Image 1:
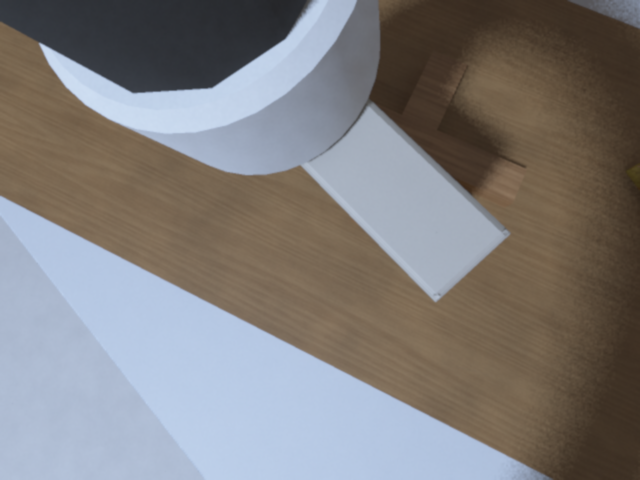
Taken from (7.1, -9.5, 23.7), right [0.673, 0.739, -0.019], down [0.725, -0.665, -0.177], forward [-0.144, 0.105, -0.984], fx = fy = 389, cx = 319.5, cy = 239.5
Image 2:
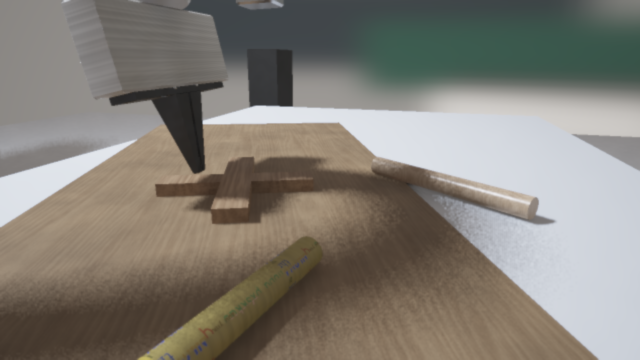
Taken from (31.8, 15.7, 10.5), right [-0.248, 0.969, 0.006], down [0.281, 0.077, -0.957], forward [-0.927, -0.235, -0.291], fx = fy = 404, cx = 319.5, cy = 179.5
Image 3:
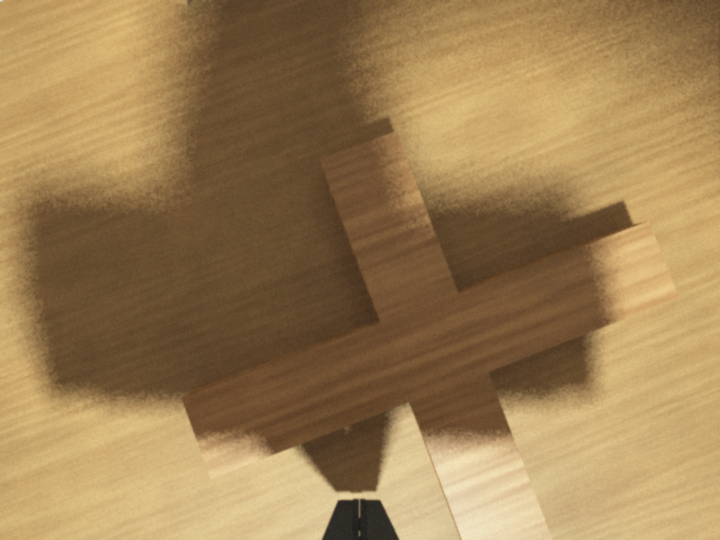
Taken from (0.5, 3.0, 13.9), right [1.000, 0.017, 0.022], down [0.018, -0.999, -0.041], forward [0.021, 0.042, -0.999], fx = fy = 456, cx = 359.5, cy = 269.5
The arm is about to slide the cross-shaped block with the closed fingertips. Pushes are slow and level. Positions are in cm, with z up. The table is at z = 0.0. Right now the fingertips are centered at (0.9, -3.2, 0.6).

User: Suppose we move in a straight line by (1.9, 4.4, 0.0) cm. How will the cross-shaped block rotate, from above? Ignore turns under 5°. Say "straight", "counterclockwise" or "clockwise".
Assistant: straight
